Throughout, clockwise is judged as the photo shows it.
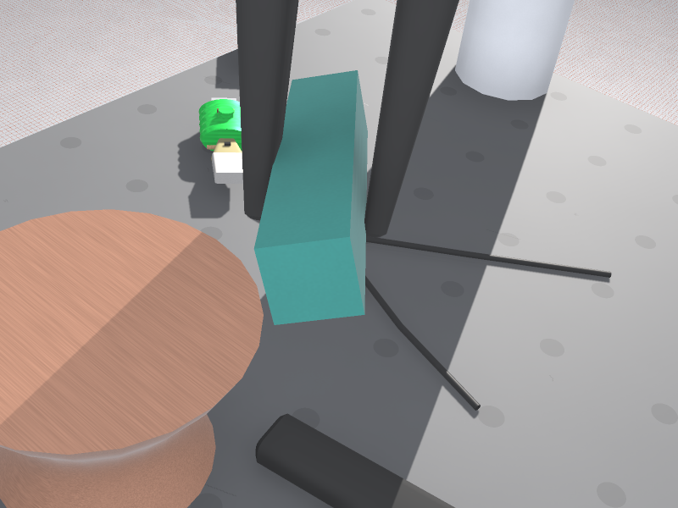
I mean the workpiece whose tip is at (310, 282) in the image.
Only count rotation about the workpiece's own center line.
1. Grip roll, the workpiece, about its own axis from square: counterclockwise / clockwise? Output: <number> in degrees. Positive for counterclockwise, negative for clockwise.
16
